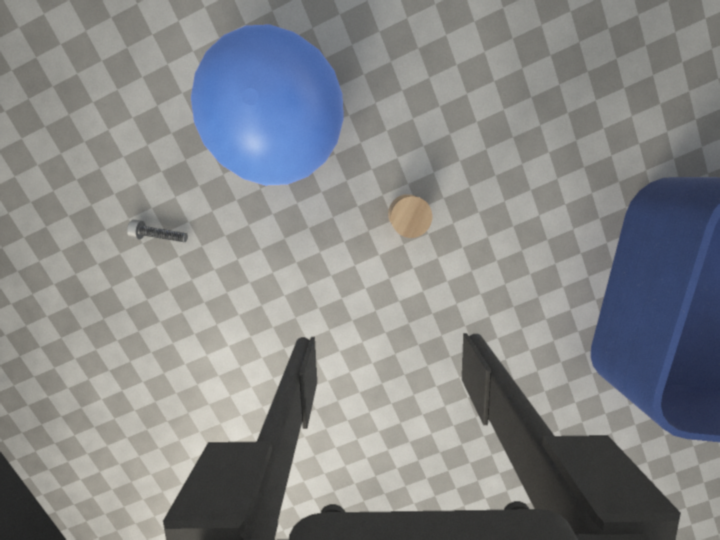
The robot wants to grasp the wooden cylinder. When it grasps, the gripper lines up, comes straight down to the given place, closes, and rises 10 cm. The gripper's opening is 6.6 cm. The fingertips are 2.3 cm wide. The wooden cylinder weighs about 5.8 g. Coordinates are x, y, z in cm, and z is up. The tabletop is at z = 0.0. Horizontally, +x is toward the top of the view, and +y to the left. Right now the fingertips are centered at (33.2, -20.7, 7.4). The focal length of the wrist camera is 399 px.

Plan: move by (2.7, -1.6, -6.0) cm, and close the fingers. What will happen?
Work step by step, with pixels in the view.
Open fingertips: (354, 270) and (467, 267)
Their height above the table: 1.4 cm
Way in: clear.
Between the pads: nothing. They close 0.8 cm to the side of it.
Answer: The fingers miss it, and close on air.
